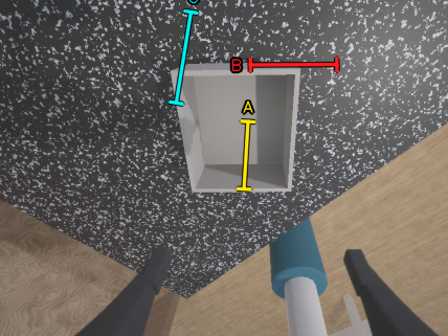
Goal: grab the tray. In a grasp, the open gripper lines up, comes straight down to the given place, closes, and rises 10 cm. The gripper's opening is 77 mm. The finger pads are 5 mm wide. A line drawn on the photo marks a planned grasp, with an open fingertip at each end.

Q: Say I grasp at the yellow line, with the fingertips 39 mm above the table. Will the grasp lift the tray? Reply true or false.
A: true
